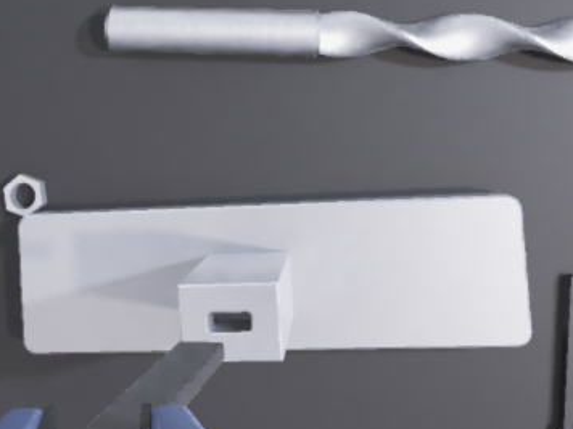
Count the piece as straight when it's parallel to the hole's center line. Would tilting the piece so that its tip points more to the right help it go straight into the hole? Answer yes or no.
no
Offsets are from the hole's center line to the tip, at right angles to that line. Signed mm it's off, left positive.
2.3 mm
